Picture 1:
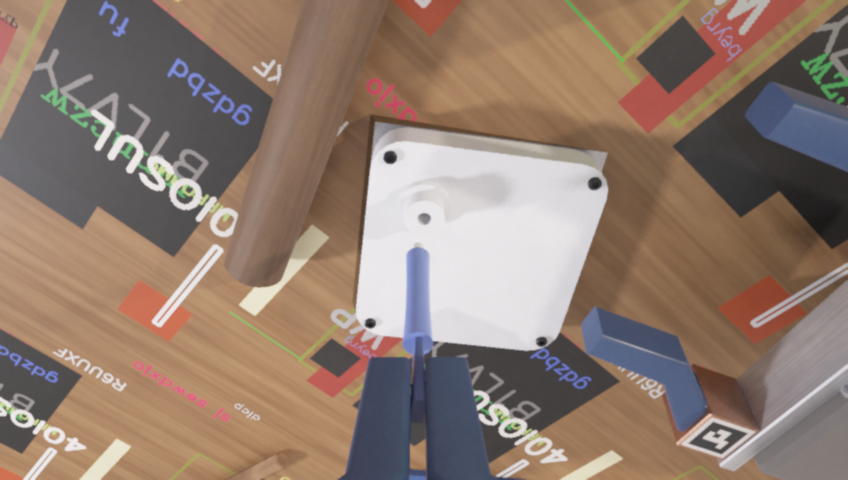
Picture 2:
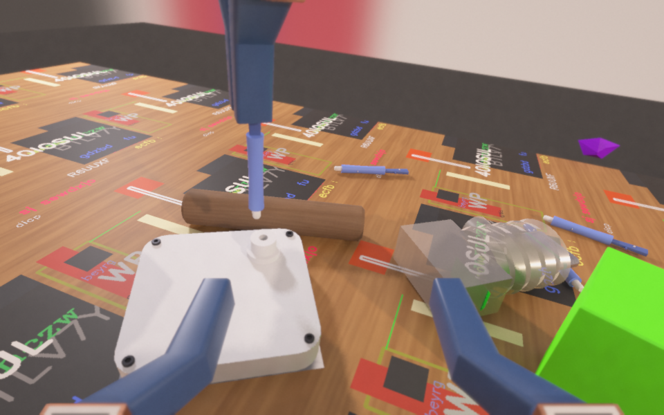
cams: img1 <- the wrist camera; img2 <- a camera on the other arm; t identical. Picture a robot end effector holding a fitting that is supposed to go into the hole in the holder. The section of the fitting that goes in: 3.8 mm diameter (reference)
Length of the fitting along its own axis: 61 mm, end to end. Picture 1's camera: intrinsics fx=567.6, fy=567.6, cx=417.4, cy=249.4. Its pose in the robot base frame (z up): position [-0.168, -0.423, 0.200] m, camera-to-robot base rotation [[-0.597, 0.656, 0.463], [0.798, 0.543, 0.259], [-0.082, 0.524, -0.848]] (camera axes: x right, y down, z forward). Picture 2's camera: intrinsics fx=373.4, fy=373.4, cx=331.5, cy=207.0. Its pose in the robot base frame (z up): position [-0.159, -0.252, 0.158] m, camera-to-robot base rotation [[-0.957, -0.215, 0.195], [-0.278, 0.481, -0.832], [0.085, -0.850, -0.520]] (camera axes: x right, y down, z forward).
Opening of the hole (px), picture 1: [424, 219]
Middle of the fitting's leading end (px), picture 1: [417, 246]
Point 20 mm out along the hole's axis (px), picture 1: [425, 255]
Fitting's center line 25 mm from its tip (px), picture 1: [417, 300]
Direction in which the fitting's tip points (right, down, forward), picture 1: [0.00, -0.54, 0.84]
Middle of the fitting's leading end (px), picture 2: [256, 217]
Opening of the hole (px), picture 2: [263, 237]
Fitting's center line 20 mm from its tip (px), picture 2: [255, 180]
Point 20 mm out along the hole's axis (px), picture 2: [263, 203]
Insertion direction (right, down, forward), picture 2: [-0.10, 0.80, 0.59]
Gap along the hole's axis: 11 mm
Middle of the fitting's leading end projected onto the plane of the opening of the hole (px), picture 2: [256, 235]
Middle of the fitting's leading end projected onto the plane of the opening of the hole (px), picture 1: [417, 226]
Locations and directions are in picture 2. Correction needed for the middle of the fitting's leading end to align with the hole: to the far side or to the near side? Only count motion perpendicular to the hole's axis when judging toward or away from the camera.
Near side
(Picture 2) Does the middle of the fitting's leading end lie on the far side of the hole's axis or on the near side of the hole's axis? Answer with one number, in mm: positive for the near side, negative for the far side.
-1
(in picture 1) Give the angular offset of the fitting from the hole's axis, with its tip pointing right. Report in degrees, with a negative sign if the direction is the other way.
0
